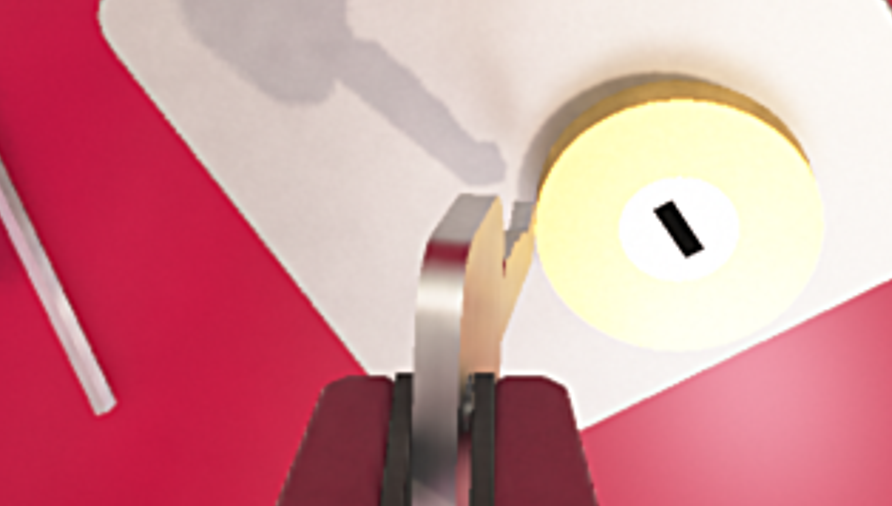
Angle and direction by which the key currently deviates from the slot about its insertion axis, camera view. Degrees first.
32° clockwise

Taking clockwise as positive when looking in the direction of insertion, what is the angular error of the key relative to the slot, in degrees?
32°

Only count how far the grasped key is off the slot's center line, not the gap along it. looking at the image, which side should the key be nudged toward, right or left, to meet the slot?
right

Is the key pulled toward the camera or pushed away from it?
pulled

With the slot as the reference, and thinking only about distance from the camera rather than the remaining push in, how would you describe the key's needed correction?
Further from the camera

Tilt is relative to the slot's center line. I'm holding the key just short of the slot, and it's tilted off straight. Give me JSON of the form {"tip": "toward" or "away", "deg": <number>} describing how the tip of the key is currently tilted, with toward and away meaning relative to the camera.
{"tip": "away", "deg": 18}

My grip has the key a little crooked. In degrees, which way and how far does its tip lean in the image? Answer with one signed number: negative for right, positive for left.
-4°

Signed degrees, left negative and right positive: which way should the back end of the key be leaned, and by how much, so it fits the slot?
+4°

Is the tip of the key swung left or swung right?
It's swung right.
